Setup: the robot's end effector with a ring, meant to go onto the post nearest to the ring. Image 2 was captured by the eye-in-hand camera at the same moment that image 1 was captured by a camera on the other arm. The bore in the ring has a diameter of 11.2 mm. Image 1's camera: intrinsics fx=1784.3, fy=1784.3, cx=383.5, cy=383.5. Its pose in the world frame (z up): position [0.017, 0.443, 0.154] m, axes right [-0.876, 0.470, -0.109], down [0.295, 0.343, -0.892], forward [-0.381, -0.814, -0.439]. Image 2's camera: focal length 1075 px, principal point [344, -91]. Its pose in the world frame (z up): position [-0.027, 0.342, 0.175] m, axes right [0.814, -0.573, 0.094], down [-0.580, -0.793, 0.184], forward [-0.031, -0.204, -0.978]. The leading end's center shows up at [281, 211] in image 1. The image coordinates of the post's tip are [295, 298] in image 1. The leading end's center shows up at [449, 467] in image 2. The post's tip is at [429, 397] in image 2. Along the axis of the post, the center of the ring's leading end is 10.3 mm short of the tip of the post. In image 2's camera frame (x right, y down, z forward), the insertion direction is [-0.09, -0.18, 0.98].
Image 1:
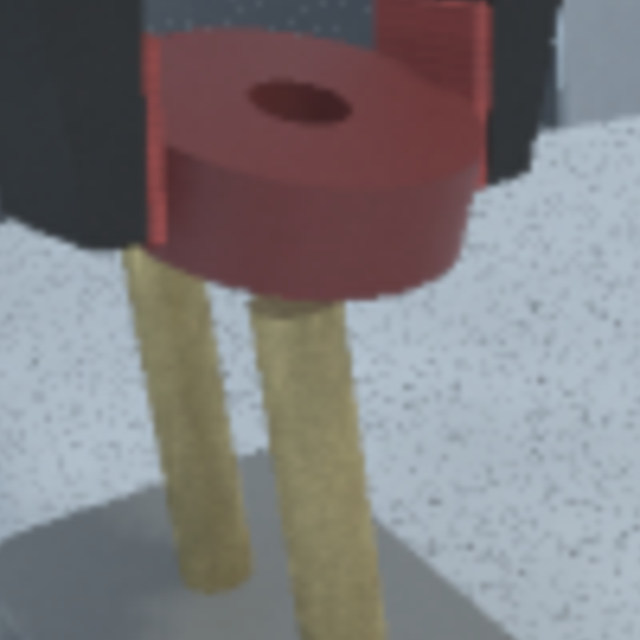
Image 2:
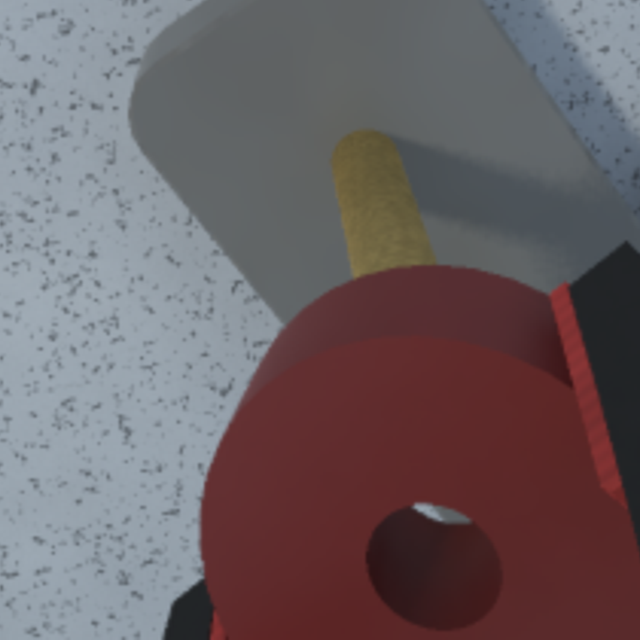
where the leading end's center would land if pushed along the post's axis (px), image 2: [430, 398]

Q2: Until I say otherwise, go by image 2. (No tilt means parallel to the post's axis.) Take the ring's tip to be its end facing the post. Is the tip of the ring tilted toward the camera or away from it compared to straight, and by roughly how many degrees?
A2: Away from the camera, 7°

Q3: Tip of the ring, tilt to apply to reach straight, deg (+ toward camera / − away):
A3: 7°
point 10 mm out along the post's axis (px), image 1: [282, 214]
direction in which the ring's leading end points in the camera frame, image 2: [0.20, -0.13, 0.97]
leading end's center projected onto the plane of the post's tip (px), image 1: [294, 298]

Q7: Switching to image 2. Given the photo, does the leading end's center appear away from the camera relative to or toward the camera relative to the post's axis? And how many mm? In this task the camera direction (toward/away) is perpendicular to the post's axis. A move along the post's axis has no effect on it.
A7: away, 0.1 mm
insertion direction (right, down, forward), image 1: [0.11, 0.89, 0.44]
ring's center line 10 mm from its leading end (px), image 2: [437, 543]
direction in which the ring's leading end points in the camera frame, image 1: [-0.18, 0.84, 0.51]
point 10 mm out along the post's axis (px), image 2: [448, 464]
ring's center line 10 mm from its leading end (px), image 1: [295, 126]

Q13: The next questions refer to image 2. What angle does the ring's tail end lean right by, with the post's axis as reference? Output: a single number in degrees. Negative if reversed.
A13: -16

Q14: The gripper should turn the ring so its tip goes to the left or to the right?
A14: So the tip goes to the left.
